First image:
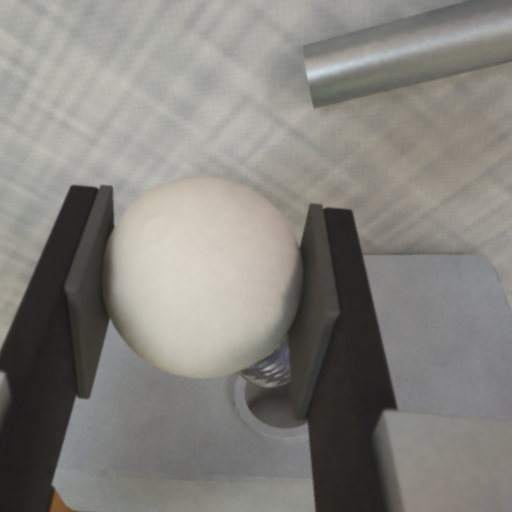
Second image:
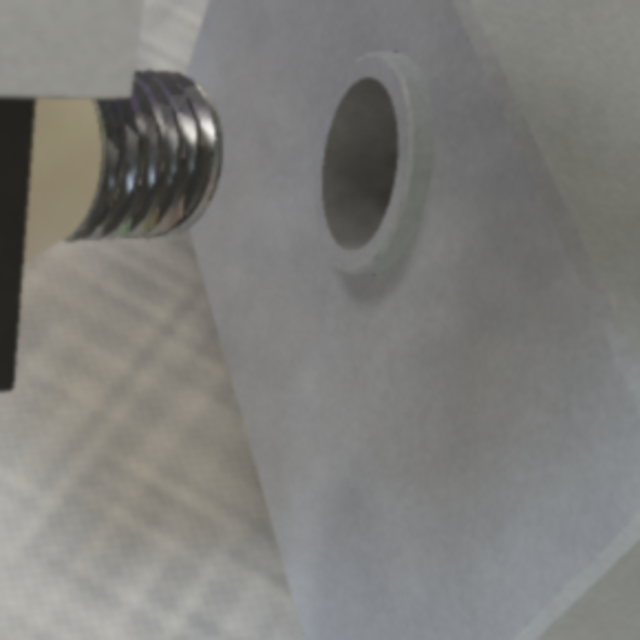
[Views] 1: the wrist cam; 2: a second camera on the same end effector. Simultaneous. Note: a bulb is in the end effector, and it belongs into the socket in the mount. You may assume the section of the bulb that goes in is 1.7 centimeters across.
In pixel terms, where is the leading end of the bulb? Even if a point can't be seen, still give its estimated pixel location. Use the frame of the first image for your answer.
(271, 349)
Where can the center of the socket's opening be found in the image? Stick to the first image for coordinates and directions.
(283, 393)
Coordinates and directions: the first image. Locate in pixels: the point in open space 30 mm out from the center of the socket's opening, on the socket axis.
(287, 315)
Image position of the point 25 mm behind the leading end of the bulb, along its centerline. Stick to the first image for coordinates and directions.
(228, 304)
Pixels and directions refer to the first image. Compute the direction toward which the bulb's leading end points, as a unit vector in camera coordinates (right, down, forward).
[0.42, 0.41, 0.81]
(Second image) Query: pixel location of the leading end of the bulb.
(171, 156)
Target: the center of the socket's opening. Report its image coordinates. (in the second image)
(357, 165)
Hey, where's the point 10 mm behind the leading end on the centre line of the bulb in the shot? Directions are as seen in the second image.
(99, 156)
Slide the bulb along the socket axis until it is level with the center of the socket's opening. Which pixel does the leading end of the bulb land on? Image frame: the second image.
(379, 157)
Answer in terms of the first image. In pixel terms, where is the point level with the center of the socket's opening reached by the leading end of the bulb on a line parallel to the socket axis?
(270, 407)
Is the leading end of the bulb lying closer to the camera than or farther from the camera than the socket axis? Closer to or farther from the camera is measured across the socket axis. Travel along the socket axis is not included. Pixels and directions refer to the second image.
Closer
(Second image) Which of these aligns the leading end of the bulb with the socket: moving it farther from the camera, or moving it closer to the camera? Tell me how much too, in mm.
5.0 mm farther
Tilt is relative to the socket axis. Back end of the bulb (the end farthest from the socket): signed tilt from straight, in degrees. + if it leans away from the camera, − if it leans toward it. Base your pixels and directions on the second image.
-25°
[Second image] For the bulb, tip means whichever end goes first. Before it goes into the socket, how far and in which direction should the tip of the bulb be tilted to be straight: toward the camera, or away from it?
25° toward the camera
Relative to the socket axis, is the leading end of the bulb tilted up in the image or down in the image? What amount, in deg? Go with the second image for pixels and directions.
0°
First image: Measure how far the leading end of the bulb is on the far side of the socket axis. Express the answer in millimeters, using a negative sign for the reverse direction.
-4.2
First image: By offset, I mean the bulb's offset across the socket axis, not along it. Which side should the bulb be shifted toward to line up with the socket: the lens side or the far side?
the far side
